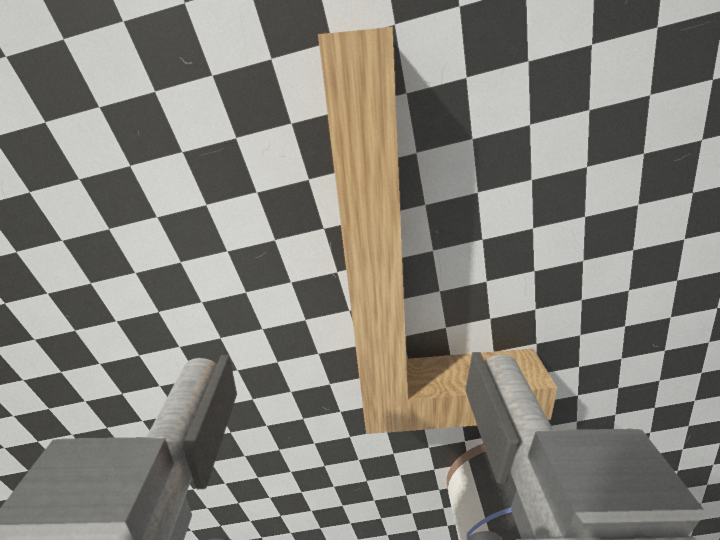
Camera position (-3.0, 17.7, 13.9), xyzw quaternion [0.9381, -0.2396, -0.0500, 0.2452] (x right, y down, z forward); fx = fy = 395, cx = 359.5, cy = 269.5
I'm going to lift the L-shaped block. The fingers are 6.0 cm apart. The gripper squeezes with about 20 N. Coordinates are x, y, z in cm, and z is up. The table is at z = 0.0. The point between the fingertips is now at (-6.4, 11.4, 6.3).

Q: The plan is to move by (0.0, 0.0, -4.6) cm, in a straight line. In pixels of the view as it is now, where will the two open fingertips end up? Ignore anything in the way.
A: (266, 282) and (434, 280)

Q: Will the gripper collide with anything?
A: No
